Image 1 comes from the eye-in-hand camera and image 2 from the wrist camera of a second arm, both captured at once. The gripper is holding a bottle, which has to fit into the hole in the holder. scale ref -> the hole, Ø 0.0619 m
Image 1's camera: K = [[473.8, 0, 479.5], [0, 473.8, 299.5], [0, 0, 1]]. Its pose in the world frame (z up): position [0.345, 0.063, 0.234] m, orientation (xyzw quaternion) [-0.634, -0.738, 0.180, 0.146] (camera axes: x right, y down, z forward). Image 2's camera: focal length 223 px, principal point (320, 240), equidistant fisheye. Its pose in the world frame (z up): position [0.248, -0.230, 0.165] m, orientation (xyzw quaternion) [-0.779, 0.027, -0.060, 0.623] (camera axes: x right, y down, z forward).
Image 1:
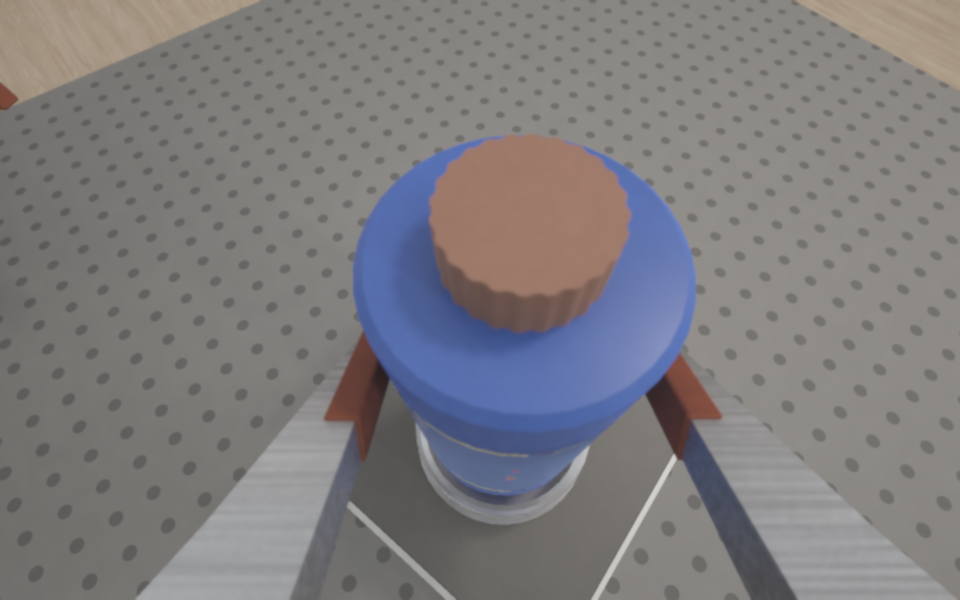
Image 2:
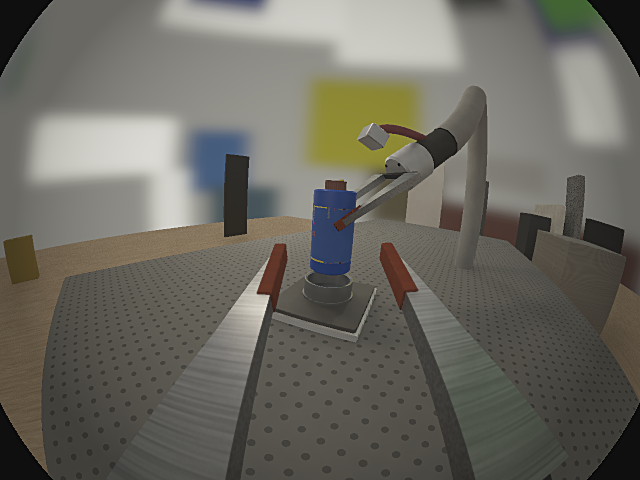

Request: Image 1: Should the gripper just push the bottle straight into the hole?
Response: Yes. It's lined up and straight, so push it straight in.
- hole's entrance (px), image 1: (503, 420)
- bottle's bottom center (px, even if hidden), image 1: (503, 412)
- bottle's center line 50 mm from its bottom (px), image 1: (508, 369)
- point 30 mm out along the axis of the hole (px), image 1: (505, 400)
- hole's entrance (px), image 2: (328, 277)
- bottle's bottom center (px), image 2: (330, 268)
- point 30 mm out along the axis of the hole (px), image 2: (330, 257)
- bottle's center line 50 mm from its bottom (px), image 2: (332, 233)
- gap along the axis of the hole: 14.0 mm
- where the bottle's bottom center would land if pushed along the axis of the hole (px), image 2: (329, 277)
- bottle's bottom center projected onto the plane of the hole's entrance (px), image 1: (501, 421)
